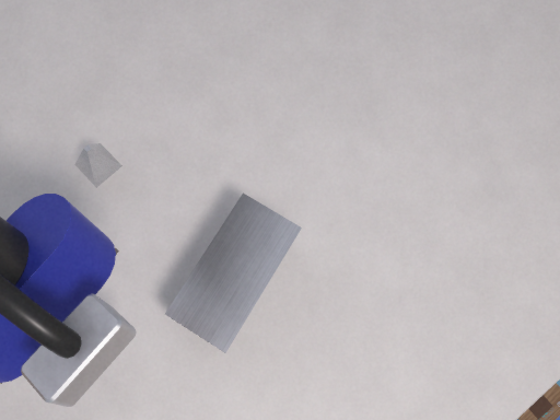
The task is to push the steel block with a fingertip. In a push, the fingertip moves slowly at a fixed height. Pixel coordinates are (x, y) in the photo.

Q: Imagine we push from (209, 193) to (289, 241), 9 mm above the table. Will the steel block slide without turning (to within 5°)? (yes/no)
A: no
